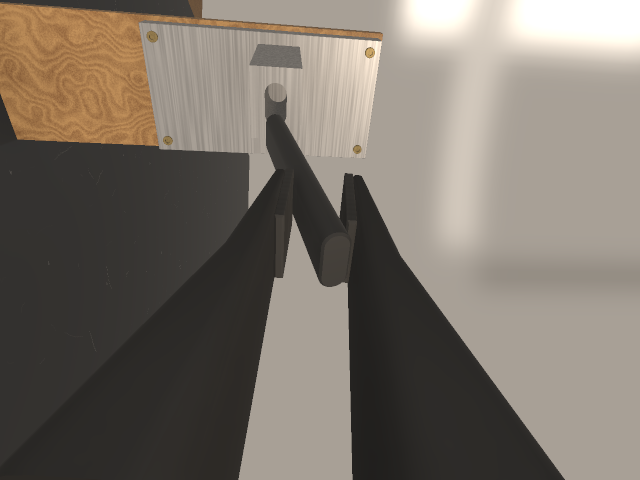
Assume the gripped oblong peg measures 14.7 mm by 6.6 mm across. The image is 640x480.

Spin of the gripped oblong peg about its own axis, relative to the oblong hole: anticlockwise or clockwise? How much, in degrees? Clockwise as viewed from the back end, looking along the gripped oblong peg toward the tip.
0°
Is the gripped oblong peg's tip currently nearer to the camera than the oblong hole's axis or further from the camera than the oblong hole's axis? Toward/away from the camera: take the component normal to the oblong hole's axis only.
Further
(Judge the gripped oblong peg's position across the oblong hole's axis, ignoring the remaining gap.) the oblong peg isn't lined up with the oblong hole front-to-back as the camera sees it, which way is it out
back, away from the camera
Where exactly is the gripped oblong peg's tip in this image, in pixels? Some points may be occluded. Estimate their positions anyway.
[274, 133]
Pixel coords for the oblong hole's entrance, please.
[275, 104]
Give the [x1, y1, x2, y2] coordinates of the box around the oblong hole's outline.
[264, 83, 286, 125]
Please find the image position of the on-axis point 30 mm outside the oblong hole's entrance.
[273, 130]
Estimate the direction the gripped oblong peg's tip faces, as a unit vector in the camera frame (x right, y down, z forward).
[-0.26, -0.56, 0.79]
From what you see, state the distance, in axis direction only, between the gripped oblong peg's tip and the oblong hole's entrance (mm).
18
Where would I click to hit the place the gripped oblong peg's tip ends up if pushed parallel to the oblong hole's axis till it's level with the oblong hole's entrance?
[276, 118]
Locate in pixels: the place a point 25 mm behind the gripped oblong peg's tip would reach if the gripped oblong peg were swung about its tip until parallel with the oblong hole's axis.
[272, 160]
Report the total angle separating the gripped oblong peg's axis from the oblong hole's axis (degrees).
11
